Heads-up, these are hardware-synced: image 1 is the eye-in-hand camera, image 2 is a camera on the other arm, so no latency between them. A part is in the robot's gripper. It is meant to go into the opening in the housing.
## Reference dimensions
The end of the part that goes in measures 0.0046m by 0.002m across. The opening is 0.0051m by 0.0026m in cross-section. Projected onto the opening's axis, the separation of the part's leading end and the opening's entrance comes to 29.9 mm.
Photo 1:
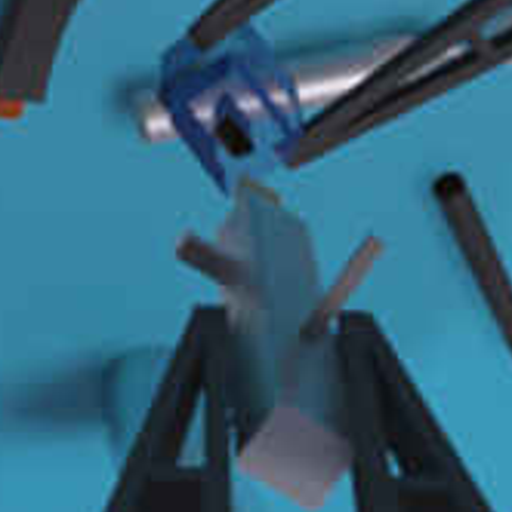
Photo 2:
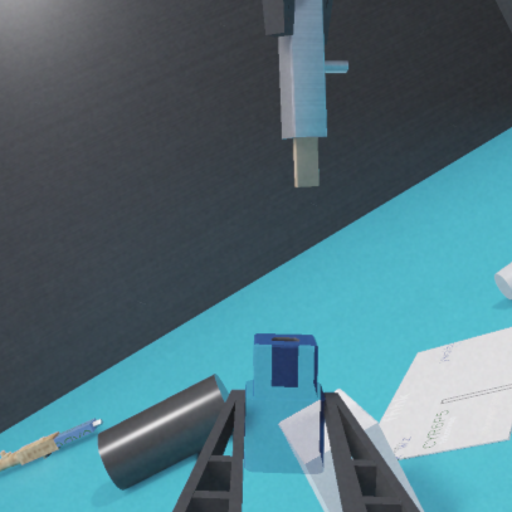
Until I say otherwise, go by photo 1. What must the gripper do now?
Tilt the part's rear end 3 degrees nearer to the camera, pivoting on its tip. Twist it 21 degrees clockwise, as seen from its rear end. Shift the part 2 mm to the left and 5 mm further from the camera. Then guide it straight in.
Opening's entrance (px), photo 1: (232, 138)
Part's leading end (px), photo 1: (255, 190)
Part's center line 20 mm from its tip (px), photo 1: (270, 285)
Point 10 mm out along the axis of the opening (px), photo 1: (233, 168)
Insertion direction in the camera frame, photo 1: [0.03, -0.17, 0.98]
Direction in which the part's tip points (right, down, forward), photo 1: [0.00, -0.22, 0.98]
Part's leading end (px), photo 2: (306, 186)
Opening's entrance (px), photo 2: (285, 339)
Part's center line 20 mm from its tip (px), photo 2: (302, 77)
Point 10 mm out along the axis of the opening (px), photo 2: (286, 288)
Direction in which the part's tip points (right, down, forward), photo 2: [0.04, 1.00, 0.06]
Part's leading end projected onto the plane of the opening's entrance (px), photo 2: (302, 345)
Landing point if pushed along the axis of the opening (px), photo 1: (247, 95)
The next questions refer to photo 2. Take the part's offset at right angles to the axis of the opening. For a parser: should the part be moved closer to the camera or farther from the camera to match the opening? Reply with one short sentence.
It should be moved farther from the camera.
